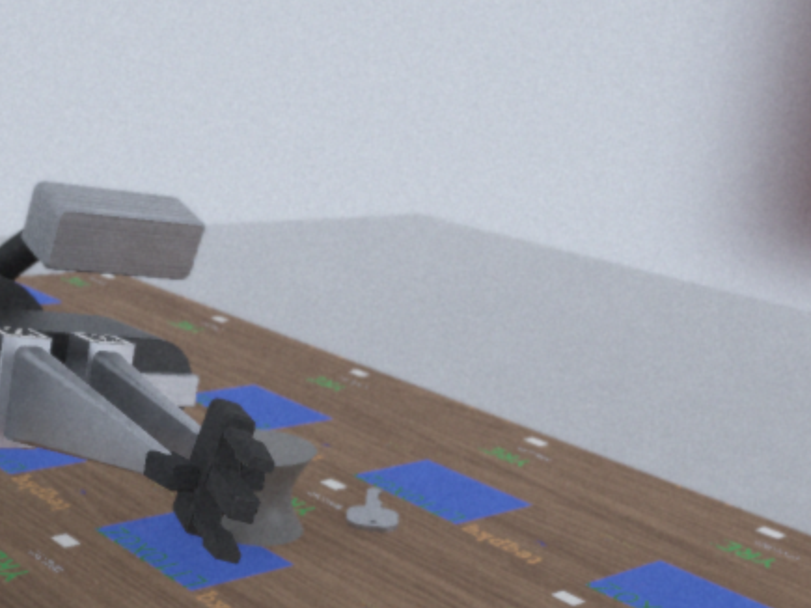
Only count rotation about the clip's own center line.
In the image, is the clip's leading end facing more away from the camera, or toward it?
Toward
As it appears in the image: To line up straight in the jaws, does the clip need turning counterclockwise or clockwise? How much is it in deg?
8° counterclockwise
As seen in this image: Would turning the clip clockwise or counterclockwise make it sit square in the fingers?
Counterclockwise
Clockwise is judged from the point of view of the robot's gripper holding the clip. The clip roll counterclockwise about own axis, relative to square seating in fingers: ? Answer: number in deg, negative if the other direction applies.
+8
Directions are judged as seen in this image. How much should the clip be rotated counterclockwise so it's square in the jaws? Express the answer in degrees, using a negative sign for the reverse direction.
+8
